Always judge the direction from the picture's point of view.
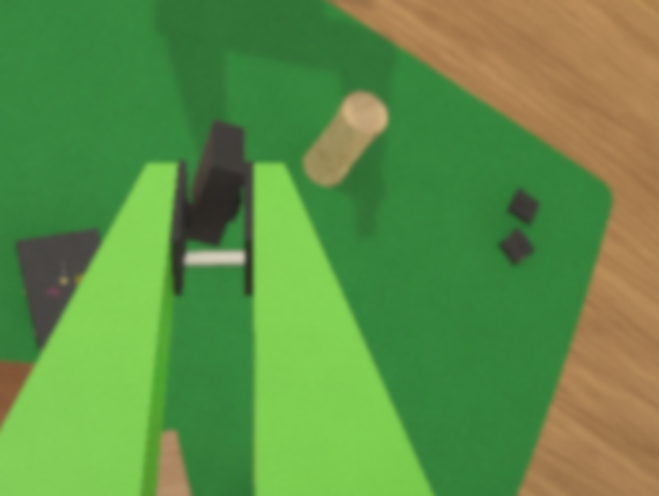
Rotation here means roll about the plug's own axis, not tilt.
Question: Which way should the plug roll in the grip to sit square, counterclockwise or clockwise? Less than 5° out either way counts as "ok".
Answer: counterclockwise
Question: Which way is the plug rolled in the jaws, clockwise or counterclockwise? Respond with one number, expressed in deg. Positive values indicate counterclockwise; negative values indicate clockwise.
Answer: -18
